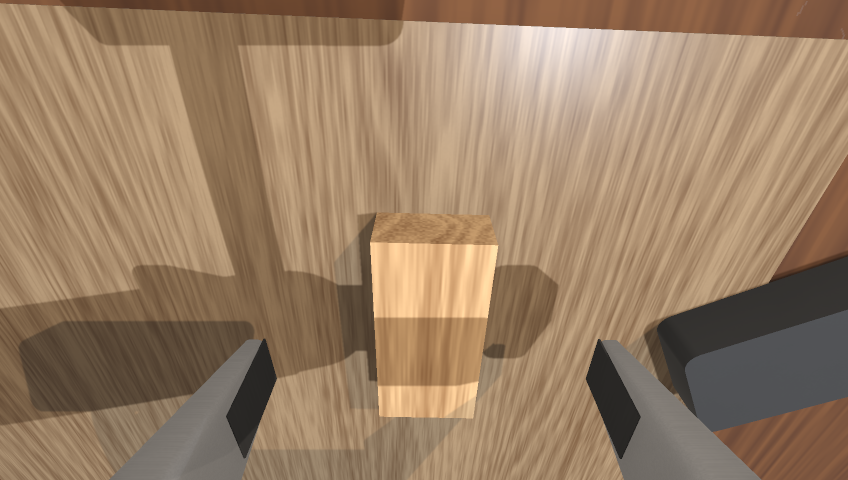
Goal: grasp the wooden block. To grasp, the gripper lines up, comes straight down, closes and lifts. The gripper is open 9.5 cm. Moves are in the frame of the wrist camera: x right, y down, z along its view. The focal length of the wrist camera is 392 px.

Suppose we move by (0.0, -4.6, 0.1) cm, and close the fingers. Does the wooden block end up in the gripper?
Yes

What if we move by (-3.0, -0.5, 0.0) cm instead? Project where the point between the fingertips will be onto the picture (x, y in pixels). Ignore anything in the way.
(331, 343)

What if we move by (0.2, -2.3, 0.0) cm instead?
(436, 280)

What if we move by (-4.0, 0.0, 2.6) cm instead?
(318, 337)
